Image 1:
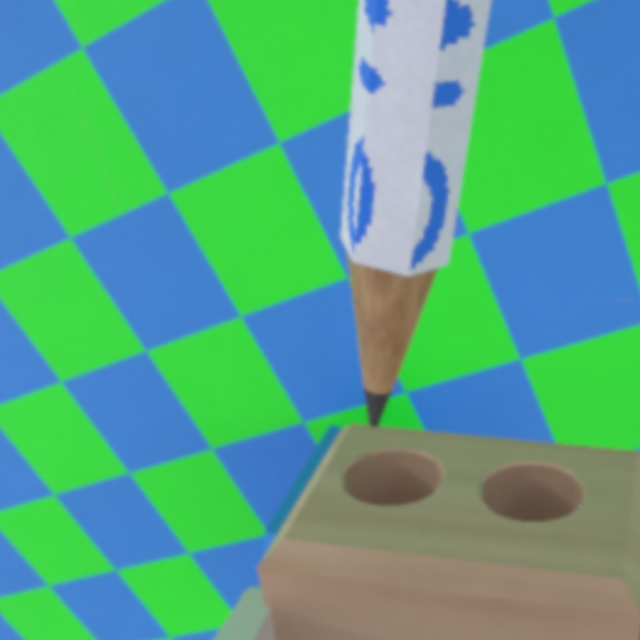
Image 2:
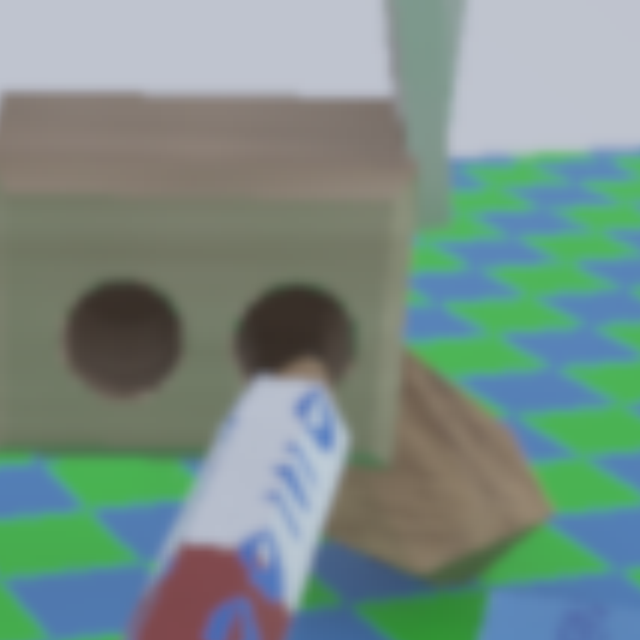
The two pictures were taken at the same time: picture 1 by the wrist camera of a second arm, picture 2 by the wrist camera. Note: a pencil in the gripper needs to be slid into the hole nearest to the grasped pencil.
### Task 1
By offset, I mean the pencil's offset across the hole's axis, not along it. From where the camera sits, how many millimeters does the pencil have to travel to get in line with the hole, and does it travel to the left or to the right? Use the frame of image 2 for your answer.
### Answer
1.6 mm, to the left
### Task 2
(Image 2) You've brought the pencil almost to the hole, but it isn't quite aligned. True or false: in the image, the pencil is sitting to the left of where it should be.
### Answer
False
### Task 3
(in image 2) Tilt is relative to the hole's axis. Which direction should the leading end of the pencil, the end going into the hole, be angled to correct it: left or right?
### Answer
left
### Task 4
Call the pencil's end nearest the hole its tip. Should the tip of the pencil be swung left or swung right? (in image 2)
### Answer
It should be swung left.
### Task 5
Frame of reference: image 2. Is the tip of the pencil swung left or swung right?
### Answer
It's swung right.
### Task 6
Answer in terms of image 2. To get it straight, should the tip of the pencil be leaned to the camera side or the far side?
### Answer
Lean it 3° to the camera side.
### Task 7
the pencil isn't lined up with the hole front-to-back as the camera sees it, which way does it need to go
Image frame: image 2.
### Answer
back, away from the camera
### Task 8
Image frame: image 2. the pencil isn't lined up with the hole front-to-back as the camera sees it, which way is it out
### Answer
forward, toward the camera
